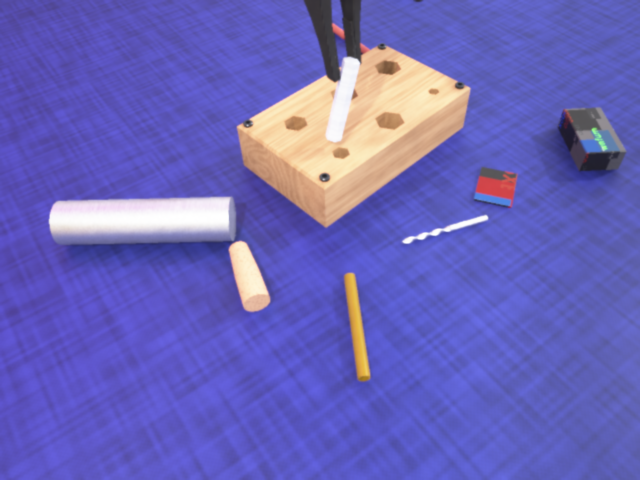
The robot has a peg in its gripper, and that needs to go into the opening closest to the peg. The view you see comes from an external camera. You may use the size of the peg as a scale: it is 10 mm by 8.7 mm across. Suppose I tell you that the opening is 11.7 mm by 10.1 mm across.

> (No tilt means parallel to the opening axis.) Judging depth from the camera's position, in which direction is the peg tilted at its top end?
Away from the camera's position
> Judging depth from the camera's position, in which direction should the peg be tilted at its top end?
Toward the camera's position
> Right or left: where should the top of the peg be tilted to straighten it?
left
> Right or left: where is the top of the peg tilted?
right
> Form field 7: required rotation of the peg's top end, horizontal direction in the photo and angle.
Left, 13.1°
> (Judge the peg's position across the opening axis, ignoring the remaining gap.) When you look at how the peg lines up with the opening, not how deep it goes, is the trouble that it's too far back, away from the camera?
Yes
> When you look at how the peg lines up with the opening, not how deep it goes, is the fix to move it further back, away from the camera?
No
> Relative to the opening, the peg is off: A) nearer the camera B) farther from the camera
B
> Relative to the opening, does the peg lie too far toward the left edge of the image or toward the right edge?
It lies too far toward the left edge.
